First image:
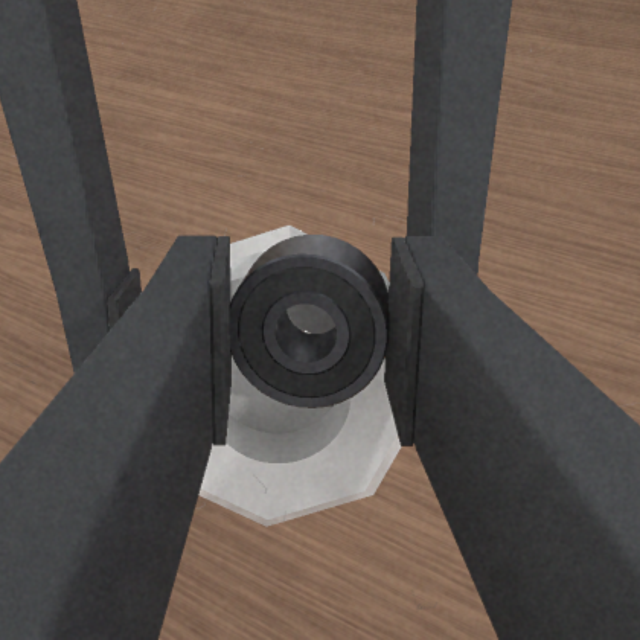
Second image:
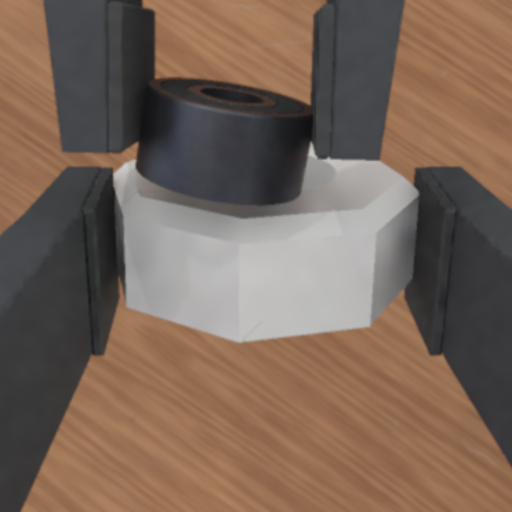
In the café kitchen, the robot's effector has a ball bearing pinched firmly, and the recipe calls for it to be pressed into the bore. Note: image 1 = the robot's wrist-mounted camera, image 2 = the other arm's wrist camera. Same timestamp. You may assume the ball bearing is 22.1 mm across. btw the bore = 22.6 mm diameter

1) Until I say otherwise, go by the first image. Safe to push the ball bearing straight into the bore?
Not yet. Swing the ball bearing's back end 9° right, pivoting on its leading end. Shift the ball bearing 6.6 mm left and 14.9 mm away from the camera. Then guide it straight in.
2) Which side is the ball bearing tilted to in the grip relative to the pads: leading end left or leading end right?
right
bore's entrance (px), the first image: (278, 396)
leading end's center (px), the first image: (314, 307)
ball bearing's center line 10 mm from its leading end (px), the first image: (306, 330)
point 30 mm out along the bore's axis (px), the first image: (280, 493)
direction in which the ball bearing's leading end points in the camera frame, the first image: [0.15, -0.23, 0.96]
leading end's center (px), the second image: (218, 176)
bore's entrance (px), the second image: (261, 169)
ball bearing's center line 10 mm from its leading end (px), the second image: (231, 103)
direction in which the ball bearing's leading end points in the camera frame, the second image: [-0.16, 0.95, 0.26]
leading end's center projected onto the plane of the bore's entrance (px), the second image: (218, 202)
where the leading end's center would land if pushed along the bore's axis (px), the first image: (313, 300)
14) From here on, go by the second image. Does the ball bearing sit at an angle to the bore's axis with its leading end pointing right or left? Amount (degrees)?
left, 9°
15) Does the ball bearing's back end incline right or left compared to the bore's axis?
right
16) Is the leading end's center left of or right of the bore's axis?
left
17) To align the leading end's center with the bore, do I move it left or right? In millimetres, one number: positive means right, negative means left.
6.1
